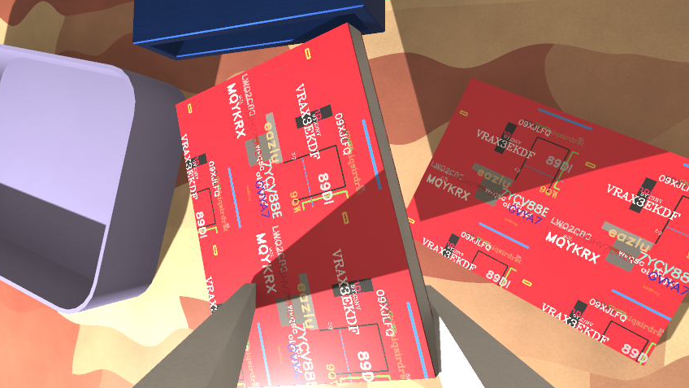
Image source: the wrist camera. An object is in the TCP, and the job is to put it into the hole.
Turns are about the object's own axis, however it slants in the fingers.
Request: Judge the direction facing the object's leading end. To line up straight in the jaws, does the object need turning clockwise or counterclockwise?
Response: counterclockwise
